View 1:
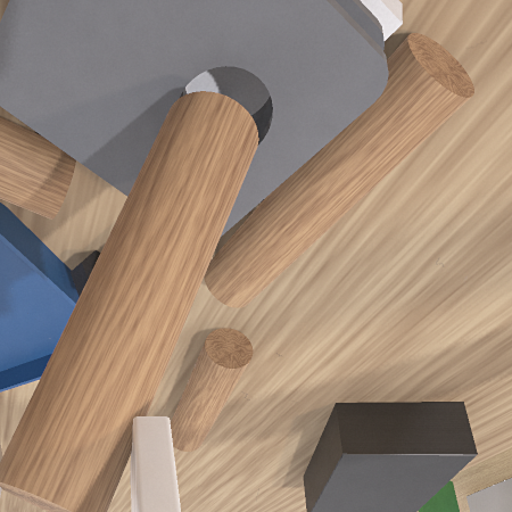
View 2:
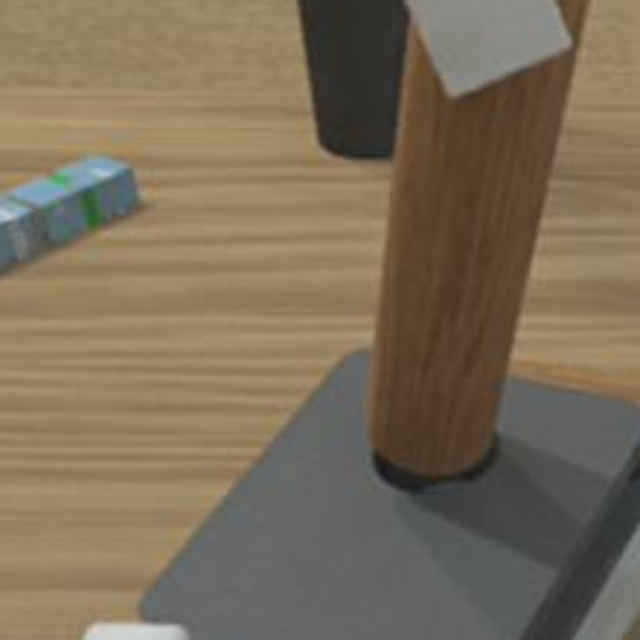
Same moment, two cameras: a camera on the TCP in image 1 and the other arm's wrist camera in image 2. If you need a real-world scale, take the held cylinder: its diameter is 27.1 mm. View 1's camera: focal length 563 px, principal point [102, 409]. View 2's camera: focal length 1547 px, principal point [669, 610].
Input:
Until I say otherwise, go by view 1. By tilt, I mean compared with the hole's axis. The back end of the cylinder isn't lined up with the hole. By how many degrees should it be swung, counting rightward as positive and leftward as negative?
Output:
+11°
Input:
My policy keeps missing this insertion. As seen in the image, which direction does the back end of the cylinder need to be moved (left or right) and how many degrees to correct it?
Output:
Right, 11 degrees
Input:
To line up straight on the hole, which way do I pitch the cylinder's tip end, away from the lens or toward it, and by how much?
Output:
Away from the lens, 15°
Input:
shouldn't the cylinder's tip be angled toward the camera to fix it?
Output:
no
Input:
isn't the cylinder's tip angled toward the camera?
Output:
yes
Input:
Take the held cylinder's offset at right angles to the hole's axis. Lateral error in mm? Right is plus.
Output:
-2.5 mm
